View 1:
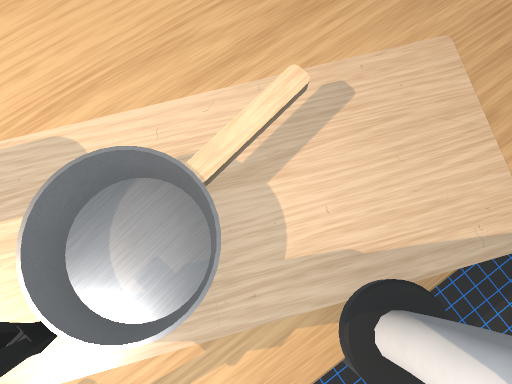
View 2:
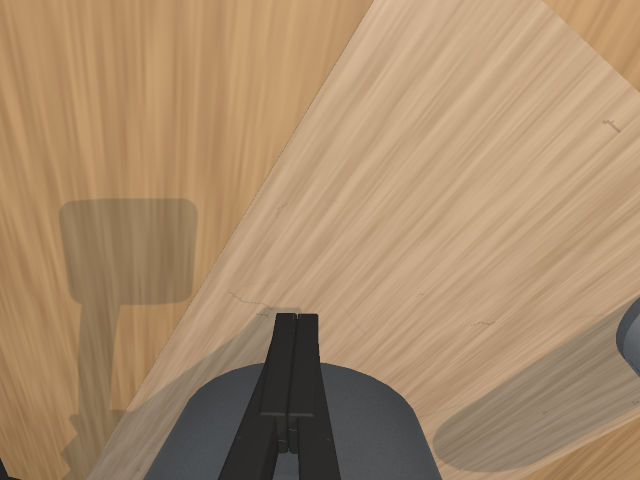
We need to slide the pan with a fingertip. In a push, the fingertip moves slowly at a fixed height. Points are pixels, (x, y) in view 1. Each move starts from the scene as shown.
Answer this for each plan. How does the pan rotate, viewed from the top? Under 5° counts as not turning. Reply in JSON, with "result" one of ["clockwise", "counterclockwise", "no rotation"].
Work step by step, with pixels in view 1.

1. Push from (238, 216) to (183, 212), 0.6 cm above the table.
Center of mass: (140, 238)
Looking along the push, its line passes 2.8 cm right of the center of mass.
Pushing on the right turns it counterclockwise.
Answer: {"result": "counterclockwise"}

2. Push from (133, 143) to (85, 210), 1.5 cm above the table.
Center of mass: (140, 238)
Looking along the push, its line passes 5.7 cm right of the center of mass.
Pushing on the right turns it counterclockwise.
Answer: {"result": "counterclockwise"}

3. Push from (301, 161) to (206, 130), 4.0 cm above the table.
Center of mass: (140, 238)
Looking along the push, its line passes 10.2 cm right of the center of mass.
Pushing on the right turns it counterclockwise.
Answer: {"result": "counterclockwise"}
